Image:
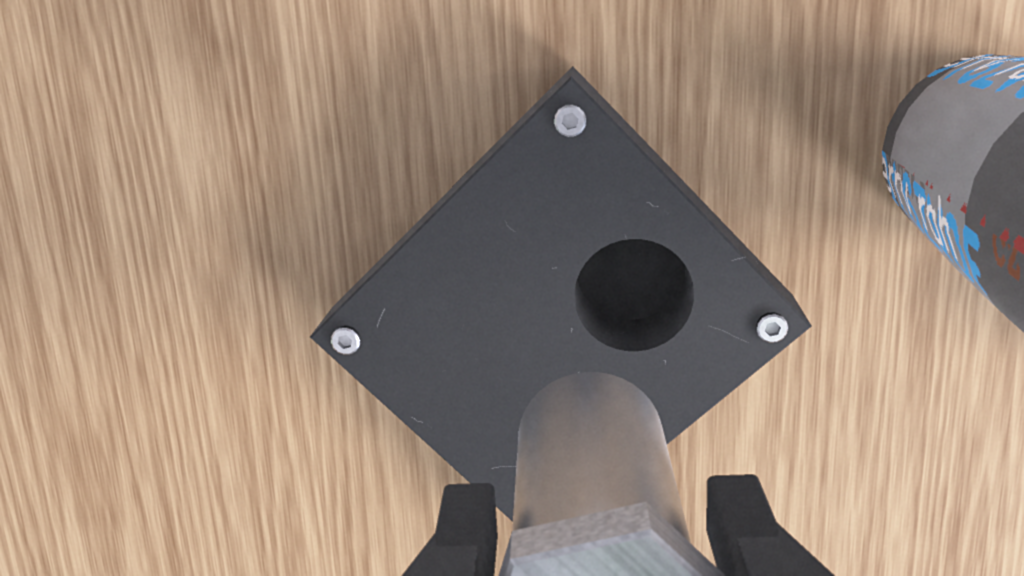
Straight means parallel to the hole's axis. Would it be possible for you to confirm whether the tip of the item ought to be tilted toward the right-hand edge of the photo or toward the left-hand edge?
It ought to be tilted toward the right-hand edge.
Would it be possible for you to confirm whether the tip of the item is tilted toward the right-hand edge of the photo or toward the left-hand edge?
It is tilted toward the left-hand edge.
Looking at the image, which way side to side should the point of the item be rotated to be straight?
Right
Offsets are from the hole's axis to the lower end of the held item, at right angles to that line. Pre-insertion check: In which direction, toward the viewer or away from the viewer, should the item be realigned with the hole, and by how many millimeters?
Toward the viewer, 6.5 mm
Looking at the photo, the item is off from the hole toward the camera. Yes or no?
No
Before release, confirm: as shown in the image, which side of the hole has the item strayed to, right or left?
Left
